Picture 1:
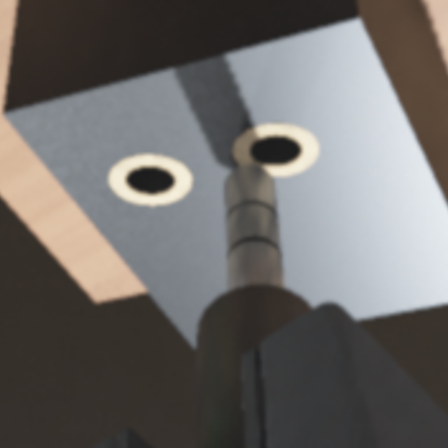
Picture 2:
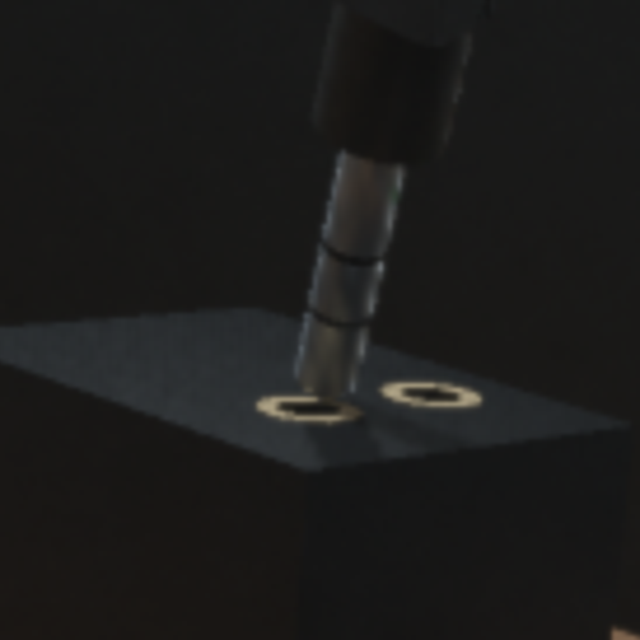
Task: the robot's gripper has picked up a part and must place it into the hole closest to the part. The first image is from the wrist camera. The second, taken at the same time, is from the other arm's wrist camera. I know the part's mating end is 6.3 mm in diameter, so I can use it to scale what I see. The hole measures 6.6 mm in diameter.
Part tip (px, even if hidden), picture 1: (249,181)
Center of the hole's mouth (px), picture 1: (275,150)
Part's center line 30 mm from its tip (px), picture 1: (259,334)
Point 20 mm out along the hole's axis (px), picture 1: (280,291)
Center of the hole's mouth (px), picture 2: (309,409)
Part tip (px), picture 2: (323,386)
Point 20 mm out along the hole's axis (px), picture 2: (323,211)
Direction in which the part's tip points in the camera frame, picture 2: [-0.27, 0.78, 0.57]
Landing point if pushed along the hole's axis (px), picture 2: (322,398)
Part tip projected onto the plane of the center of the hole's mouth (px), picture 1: (249,173)
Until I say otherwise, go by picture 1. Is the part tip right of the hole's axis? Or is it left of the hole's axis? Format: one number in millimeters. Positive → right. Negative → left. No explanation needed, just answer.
-3
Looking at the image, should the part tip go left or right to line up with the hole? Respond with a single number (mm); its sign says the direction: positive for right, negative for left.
3
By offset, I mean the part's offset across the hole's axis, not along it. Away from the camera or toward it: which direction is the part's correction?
Toward the camera.
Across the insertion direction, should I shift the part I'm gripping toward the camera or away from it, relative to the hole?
I should shift it toward the camera.
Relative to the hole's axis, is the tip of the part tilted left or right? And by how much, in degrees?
Left, 2°
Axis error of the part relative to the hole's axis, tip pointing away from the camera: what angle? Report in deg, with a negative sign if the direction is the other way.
22
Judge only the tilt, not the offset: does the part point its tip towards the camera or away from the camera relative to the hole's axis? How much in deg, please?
Away, 22°
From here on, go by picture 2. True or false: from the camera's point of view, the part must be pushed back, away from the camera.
False
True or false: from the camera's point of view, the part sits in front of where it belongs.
False
